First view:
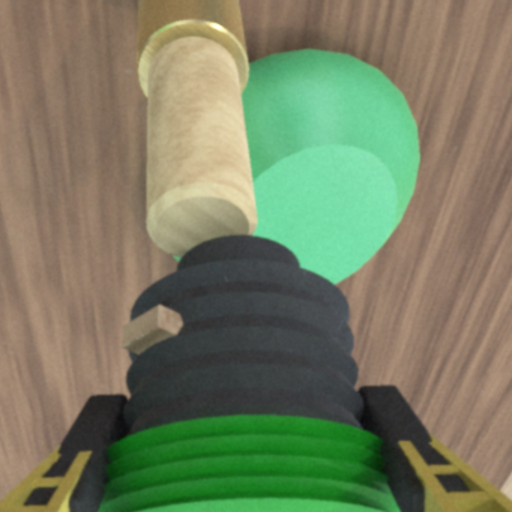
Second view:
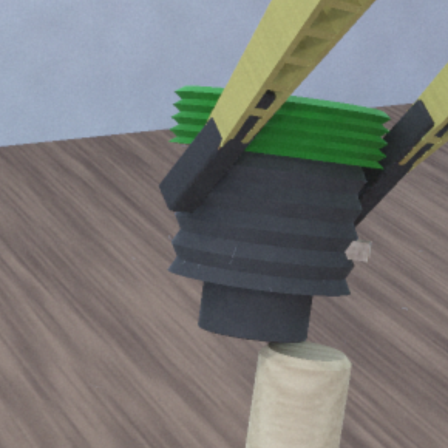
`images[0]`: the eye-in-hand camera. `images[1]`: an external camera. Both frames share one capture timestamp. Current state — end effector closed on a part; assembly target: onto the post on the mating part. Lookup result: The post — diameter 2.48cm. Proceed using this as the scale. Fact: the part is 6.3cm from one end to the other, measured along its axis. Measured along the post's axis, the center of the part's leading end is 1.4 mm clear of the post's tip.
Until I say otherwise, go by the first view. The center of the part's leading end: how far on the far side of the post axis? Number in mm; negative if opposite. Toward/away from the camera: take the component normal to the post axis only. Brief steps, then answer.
The first view: leading end at (238, 272), post at (202, 230)
The second view: leading end at (252, 332), post at (306, 350)
Let g be the gap along the axis, d the offset away from the first view's camera, and s the offset to the right in the first view
s ≈ 7.4 mm
In the first view it looks 10.5 mm out along the axis: 0.73 g + 0.68 d - 0.02 s = 10.5
In the second view it looks 2.5 mm out along the axis: 0.97 g + 0.16 d - 0.15 s = 2.5
Solving: g = 1.4 mm, d = 14.2 mm
=> 14.2
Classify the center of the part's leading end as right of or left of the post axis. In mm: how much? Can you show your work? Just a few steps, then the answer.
Leading end at (238, 272), post at (202, 230)
Gap along the axis ≈ 1.4 mm
Pushed straight on, it lands at (237, 268)
Its miss has a component of 32.0 px right
Scale that way ≈ 4.32 px/mm
Offset = 32.0 / 4.32 = 7.4 mm
=> Right, 7.4 mm
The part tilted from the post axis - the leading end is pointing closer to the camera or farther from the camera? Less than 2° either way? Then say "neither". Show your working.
If it were straight, the part would be seen about 51° from end-on
It's seen about 55° from end-on
Its back end leans 55 - 51 = 4° farther from the camera, so its leading end points closer to the camera
=> Closer
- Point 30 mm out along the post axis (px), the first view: (209, 344)
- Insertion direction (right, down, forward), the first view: [-0.07, -0.80, 0.59]
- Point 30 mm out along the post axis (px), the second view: (322, 239)
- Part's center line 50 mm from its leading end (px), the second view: (276, 147)
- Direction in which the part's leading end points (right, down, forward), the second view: [-0.13, 0.99, 0.11]
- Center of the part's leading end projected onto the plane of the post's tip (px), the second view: (251, 337)
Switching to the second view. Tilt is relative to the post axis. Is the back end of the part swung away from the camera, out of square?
Yes
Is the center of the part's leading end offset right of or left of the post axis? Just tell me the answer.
Left
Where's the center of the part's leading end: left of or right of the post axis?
Left
